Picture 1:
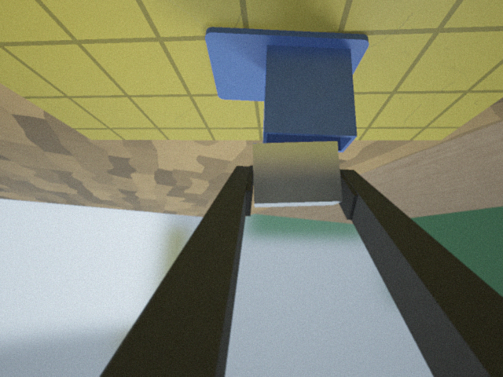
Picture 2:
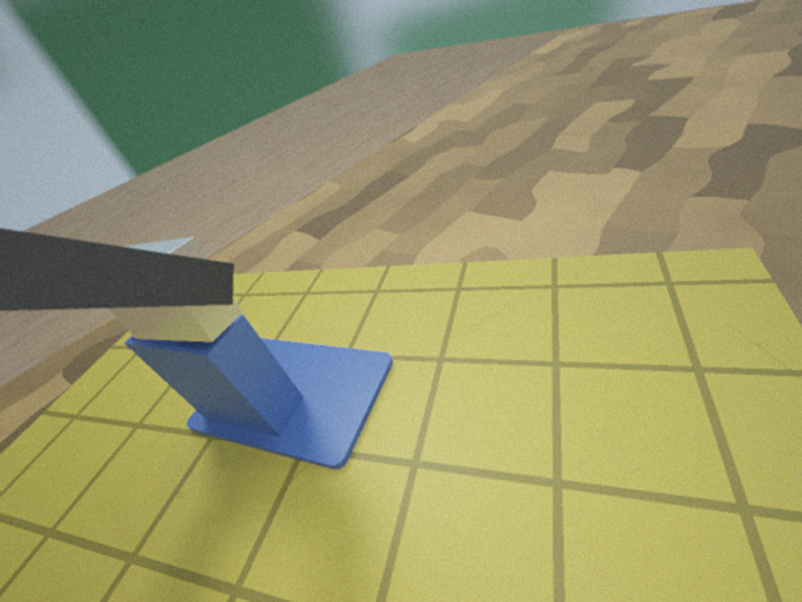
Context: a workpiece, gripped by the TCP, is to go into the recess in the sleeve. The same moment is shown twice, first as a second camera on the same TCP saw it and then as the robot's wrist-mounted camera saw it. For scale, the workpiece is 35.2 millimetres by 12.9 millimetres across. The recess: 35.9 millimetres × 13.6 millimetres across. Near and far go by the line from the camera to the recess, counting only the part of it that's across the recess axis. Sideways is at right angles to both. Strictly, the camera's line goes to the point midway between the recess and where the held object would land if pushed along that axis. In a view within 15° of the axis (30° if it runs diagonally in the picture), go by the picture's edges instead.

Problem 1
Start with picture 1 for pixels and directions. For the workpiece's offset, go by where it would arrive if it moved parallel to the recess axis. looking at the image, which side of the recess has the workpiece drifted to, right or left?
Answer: left

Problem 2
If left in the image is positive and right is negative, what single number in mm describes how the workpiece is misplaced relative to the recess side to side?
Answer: +6 mm

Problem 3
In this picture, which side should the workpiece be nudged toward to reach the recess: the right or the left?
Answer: It should be nudged toward the right.

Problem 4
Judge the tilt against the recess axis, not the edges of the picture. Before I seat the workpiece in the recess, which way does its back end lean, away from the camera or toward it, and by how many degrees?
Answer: Away from the camera, by 6 degrees.

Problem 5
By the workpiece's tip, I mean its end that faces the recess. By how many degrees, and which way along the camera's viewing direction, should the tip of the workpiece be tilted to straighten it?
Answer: 6° away from the camera

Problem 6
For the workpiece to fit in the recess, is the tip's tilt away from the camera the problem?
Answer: No

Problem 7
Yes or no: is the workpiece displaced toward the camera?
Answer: Yes

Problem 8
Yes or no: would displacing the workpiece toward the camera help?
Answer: No

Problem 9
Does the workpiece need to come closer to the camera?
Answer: No.

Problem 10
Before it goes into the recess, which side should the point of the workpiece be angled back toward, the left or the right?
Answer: It should be angled back toward the right.

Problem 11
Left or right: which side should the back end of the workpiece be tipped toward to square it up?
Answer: Left
